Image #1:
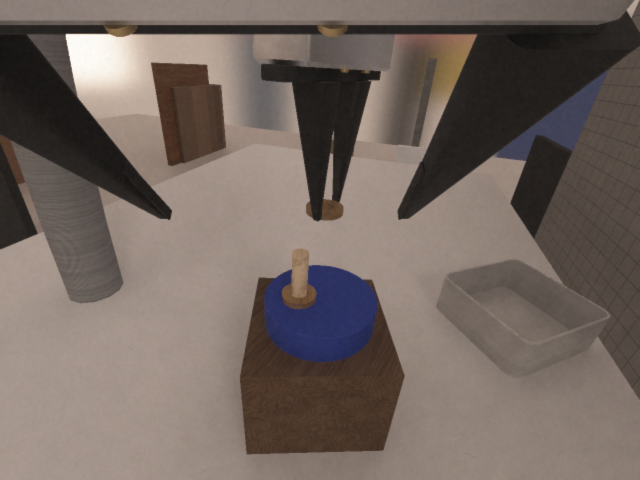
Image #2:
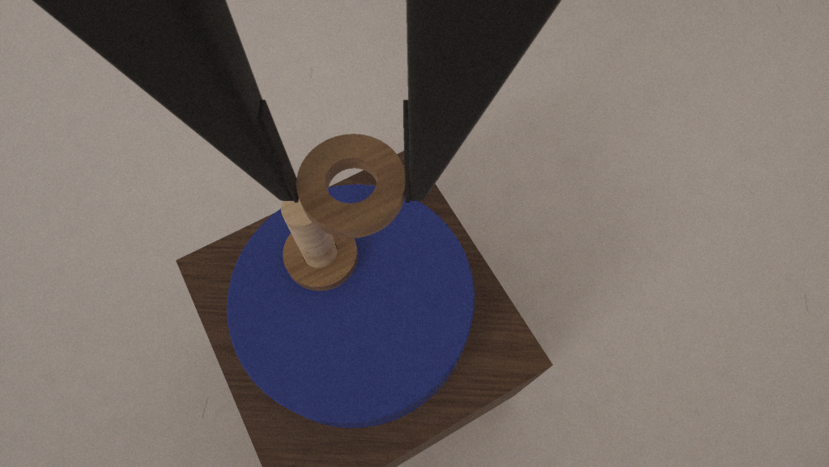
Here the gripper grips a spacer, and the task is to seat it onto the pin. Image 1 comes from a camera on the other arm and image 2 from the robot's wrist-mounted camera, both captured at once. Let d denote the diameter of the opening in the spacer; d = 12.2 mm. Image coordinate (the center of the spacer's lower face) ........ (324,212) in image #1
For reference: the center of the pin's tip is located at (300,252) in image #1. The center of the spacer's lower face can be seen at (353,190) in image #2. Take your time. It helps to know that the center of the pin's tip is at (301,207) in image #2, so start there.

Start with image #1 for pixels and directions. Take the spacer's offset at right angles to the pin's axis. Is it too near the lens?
No

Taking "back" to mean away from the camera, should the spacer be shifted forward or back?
forward

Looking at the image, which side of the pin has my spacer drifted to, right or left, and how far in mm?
Right, 14.7 mm

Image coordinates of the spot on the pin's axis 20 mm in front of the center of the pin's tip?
(301,226)

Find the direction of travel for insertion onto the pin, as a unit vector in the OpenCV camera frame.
[-0.06, 0.87, 0.48]

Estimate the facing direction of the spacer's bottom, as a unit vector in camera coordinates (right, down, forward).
[-0.06, 0.87, 0.48]

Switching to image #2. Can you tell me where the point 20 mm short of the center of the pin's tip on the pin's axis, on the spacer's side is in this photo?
(286,173)

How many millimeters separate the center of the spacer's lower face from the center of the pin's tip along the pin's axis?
25.4 mm

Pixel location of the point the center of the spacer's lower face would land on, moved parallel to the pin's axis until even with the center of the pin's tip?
(362,231)

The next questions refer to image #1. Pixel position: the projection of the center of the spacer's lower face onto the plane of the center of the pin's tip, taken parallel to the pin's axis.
(322,244)
